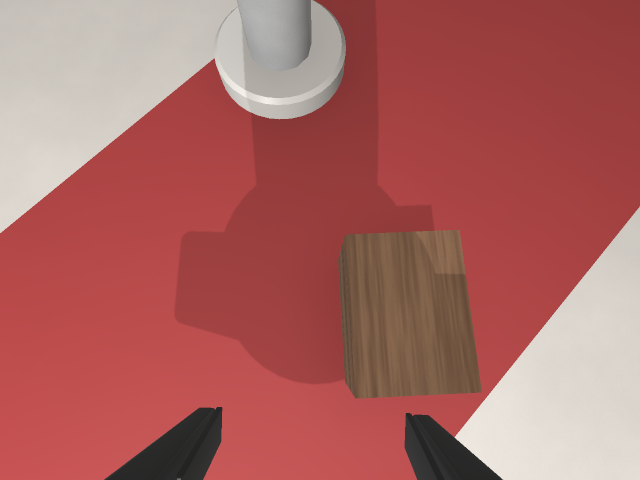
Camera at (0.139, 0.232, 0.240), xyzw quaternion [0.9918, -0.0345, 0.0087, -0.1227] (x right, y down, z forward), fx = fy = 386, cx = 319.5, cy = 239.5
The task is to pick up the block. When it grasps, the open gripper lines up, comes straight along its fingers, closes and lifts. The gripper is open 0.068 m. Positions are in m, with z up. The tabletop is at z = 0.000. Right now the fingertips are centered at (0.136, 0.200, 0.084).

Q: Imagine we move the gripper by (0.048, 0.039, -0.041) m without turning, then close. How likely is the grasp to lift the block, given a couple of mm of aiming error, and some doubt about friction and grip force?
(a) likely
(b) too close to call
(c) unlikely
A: a

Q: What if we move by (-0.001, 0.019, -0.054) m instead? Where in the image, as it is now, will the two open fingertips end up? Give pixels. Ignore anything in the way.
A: (244, 362) and (375, 366)

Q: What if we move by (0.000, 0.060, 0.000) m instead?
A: (220, 265) and (386, 271)

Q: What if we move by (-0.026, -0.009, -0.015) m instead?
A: (165, 446) and (334, 452)

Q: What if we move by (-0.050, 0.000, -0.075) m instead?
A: (164, 401) and (286, 405)

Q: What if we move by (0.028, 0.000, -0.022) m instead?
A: (299, 407) and (457, 412)

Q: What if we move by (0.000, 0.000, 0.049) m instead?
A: (174, 467) and (449, 476)

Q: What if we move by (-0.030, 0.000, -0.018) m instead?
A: (161, 419) and (324, 425)
